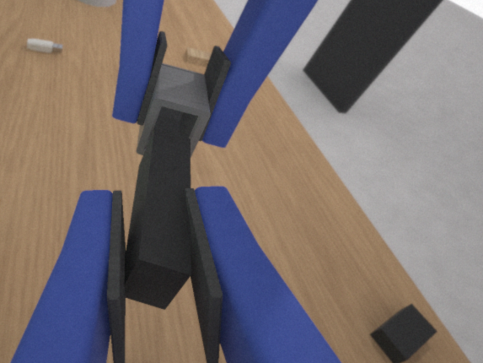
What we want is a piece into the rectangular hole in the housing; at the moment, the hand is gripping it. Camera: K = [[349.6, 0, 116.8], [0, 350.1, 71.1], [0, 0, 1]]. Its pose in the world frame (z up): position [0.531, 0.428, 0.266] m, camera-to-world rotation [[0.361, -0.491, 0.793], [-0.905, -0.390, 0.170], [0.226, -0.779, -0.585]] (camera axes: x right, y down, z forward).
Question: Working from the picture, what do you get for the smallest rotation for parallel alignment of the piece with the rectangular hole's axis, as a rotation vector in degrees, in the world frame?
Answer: [-1, 3, 1]

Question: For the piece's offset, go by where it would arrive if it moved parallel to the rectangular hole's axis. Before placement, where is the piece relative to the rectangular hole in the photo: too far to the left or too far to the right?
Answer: It's too far to the left.

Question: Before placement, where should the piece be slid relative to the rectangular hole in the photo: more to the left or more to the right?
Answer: It should be slid more to the right.

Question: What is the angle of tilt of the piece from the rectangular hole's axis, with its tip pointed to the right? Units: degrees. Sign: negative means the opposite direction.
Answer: 2

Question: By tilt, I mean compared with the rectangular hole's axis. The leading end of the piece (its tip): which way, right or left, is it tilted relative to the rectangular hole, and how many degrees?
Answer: Right, 2°

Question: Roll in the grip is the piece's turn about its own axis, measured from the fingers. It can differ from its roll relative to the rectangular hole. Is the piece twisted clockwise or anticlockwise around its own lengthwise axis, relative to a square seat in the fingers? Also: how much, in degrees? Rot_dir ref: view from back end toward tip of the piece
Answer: 17 deg clockwise

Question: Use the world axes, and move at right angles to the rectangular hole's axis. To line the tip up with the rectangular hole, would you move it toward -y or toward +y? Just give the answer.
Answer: -y

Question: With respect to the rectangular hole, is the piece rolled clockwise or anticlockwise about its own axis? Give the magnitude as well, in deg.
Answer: 1 deg clockwise

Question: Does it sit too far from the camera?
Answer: Yes.

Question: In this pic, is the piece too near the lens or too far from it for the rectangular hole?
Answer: Too far

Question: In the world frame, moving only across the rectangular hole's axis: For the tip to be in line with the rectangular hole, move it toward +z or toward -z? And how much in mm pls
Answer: 5 mm +z

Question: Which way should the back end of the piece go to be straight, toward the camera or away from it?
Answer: Toward the camera, by 2°.
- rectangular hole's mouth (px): [171, 134]
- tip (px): [163, 152]
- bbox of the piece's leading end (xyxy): [139, 128, 190, 175]
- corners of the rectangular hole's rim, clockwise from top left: [161, 107], [198, 117], [180, 158], [146, 149]
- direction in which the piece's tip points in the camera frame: [0.17, -0.54, 0.83]
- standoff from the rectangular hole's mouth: 5 mm
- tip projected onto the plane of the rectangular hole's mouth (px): [164, 143]
